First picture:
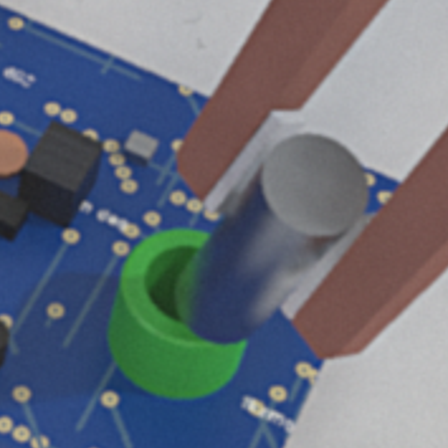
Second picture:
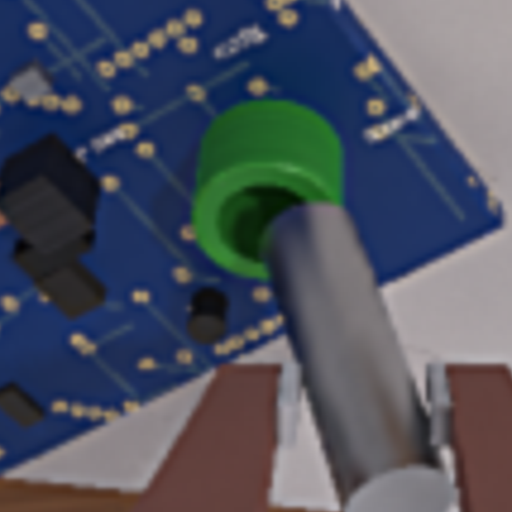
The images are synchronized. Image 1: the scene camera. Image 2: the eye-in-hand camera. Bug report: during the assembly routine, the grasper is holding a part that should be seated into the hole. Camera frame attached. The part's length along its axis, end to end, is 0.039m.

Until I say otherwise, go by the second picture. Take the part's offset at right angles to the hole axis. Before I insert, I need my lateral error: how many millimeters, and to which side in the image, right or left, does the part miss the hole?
4.9 mm, right
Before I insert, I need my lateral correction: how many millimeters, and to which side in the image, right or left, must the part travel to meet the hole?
4.9 mm, left
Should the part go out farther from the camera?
Yes
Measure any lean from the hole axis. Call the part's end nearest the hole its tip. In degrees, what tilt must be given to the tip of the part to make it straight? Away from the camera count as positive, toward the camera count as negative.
+3°
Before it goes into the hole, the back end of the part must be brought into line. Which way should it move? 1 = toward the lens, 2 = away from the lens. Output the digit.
1
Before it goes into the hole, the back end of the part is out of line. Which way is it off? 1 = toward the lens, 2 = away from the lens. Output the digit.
2
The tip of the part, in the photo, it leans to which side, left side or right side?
left
